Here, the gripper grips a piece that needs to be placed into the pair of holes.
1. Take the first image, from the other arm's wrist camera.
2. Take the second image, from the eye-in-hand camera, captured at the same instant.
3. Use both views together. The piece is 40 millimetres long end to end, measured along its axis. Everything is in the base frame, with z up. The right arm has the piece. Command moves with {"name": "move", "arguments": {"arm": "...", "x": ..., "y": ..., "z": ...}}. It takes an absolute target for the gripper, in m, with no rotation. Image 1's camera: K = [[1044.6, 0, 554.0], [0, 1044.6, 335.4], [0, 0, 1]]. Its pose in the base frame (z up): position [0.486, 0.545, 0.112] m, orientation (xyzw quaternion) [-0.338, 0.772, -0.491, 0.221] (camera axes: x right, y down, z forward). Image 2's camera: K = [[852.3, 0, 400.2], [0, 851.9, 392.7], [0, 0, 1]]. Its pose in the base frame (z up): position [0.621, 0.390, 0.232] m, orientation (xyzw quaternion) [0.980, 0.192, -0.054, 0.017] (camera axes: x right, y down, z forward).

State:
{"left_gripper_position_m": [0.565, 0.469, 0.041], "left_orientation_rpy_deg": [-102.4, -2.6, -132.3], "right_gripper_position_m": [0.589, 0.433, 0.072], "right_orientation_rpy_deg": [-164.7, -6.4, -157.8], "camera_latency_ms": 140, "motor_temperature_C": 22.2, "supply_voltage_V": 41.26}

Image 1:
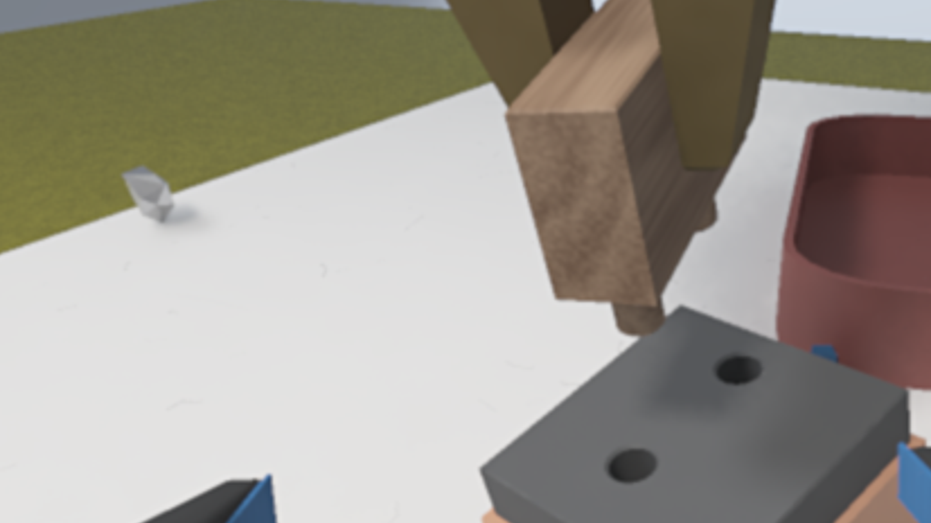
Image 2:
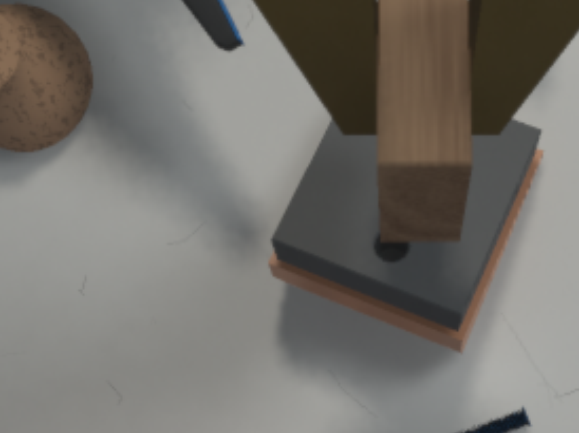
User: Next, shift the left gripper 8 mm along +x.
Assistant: {"name": "move", "arguments": {"arm": "left", "x": 0.573, "y": 0.469, "z": 0.041}}
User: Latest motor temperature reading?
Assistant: 22.2 C
